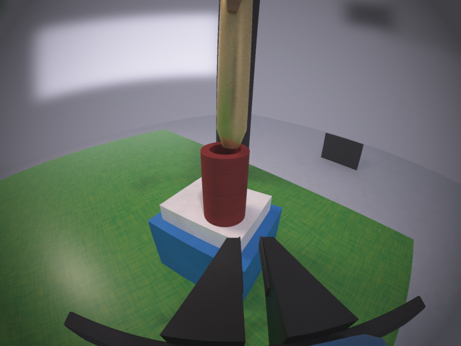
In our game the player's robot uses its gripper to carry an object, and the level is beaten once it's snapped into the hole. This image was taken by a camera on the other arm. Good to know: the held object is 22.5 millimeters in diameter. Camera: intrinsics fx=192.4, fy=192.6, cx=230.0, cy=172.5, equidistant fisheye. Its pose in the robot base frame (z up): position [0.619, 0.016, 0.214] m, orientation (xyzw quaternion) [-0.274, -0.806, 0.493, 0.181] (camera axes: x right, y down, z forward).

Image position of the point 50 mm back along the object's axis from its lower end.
(233, 79)
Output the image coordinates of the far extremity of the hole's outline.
(225, 144)
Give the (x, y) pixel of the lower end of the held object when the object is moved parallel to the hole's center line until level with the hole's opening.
(230, 148)
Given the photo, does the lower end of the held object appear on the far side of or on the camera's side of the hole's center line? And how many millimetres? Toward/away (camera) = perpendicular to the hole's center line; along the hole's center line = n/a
Hard to tell from this view: somewhere between 4 mm to the camera's side and 6 mm to the far side. I'd look again from closer, or from another side.
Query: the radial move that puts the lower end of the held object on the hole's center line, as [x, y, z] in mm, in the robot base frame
[4.1, -2.1, 0.0]
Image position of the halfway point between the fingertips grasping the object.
(234, 18)
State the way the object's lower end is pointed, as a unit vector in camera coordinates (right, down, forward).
[-0.03, 0.89, 0.46]
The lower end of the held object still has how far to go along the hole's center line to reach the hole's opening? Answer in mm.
2 mm
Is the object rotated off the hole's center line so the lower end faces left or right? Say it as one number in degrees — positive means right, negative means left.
-0.8
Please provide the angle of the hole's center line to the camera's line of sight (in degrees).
70.5 deg
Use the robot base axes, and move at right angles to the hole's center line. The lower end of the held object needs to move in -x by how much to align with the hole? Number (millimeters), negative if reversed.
-4
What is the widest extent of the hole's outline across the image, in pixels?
31 px
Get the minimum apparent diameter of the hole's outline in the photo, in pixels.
10 px
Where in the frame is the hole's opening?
(225, 148)
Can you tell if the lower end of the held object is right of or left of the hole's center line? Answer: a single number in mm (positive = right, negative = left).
5
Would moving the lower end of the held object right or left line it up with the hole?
left
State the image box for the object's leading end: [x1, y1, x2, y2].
[222, 143, 239, 148]
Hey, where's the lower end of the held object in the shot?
(231, 145)
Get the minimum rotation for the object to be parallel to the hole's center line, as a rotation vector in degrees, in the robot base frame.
[1, 0, 0]
